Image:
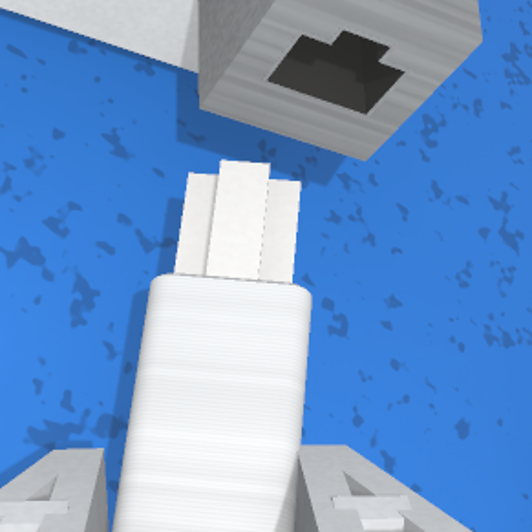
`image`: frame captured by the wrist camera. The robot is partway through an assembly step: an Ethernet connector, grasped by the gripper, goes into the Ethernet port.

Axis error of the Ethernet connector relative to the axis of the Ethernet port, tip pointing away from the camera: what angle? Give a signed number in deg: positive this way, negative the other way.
6
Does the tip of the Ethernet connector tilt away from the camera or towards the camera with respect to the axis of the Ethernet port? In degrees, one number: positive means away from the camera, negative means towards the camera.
6
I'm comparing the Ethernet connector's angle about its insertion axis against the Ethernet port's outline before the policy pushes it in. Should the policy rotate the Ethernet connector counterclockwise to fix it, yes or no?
No.
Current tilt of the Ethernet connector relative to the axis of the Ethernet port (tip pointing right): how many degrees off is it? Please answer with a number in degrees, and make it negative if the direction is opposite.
6
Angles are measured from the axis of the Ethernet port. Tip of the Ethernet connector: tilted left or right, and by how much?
Right by 6°
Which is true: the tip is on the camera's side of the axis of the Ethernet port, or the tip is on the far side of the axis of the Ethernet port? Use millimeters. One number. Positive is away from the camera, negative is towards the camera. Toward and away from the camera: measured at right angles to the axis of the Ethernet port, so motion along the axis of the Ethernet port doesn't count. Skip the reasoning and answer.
7.3
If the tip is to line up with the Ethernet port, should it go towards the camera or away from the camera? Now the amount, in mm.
7.3 mm towards
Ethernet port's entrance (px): [335, 76]
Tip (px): [243, 197]
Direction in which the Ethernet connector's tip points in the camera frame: [0.11, -0.89, 0.44]
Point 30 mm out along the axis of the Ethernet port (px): [352, 337]
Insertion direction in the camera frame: [0.00, -0.93, 0.36]
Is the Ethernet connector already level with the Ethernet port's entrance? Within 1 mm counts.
No
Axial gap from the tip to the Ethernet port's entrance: 8.5 mm
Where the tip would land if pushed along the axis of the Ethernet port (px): [242, 131]
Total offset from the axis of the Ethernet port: 12.3 mm
